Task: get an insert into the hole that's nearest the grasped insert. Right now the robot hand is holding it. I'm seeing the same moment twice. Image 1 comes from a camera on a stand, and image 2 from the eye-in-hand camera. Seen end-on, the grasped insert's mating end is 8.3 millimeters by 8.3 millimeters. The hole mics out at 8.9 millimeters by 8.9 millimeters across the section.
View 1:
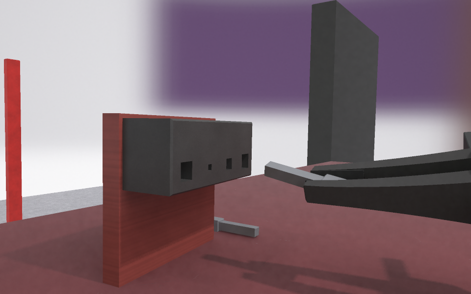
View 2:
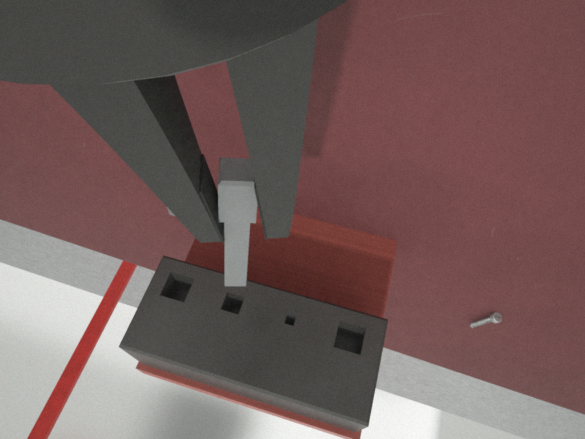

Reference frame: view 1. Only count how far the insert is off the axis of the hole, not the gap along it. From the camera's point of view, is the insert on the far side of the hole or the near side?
The near side
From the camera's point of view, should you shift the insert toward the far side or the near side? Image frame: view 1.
The far side
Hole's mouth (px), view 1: (229, 164)
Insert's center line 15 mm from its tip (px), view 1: (285, 173)
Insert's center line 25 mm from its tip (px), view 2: (236, 240)
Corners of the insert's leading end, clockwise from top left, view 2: (226, 269), (244, 270), (244, 285), (225, 285)
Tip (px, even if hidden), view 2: (235, 277)
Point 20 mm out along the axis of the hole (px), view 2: (227, 287)
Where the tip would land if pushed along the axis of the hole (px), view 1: (226, 165)
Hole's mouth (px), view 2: (232, 303)
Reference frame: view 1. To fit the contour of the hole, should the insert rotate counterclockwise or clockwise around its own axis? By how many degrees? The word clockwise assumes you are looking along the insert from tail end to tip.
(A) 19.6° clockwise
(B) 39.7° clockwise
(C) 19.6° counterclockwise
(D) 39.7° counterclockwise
A
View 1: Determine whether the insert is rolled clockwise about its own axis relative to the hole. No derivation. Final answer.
No
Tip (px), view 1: (267, 168)
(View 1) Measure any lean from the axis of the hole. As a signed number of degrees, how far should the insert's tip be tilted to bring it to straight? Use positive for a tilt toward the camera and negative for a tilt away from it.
+1.5°
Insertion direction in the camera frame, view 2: [-0.02, 0.50, 0.87]
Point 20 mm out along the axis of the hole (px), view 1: (252, 165)
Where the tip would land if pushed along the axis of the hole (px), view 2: (242, 305)
